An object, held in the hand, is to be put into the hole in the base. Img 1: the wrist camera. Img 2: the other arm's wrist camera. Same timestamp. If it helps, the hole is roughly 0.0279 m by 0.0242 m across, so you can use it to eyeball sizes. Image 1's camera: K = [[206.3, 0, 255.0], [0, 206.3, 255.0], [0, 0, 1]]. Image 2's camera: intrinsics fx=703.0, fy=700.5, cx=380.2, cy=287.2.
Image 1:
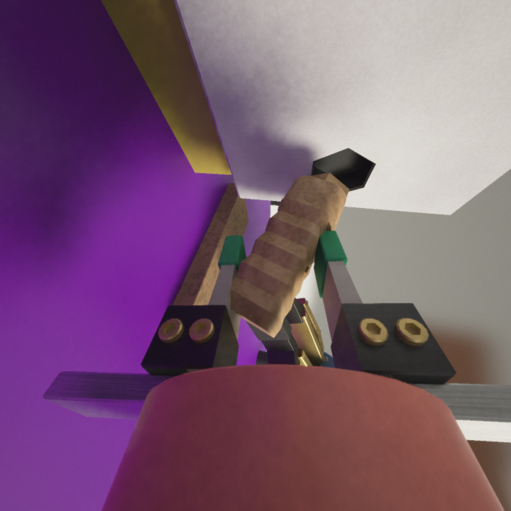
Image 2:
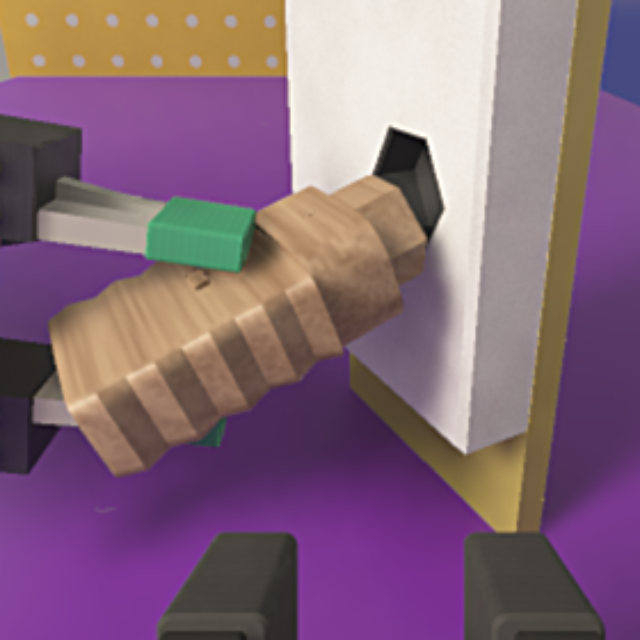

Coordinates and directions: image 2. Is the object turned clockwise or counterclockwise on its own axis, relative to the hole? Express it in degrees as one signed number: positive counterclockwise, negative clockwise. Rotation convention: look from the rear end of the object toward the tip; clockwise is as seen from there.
1

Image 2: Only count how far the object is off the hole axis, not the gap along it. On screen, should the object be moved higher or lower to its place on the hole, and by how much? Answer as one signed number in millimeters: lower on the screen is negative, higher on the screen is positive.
+7 mm

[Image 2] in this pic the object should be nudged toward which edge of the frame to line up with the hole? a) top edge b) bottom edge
a

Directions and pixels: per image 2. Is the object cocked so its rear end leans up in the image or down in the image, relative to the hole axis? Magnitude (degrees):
Down, 17°

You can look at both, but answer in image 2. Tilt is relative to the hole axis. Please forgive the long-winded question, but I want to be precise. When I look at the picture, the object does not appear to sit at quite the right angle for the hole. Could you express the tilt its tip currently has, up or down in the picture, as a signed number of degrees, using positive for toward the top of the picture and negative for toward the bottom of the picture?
+17°

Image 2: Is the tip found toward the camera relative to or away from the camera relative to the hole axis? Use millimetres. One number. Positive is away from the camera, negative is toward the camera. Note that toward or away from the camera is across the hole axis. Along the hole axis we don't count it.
-3

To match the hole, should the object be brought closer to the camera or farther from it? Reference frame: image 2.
Farther

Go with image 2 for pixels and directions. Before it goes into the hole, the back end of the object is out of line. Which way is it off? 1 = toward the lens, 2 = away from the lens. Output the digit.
2
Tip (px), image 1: (325, 190)
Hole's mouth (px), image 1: (339, 175)
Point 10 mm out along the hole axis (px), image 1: (338, 192)
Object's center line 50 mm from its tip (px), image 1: (276, 276)
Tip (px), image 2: (398, 222)
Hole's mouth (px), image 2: (405, 190)
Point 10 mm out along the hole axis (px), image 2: (366, 197)
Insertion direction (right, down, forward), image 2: [0.86, -0.20, 0.47]
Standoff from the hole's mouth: 5 mm
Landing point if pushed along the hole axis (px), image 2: (418, 218)
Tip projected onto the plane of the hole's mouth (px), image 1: (326, 182)
